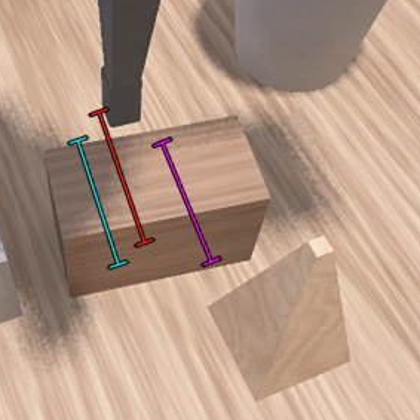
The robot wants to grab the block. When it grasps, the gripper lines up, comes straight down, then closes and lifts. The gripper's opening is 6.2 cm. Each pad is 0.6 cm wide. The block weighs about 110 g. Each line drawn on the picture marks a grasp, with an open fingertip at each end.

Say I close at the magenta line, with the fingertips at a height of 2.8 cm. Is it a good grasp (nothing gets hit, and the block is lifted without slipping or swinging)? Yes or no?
Yes
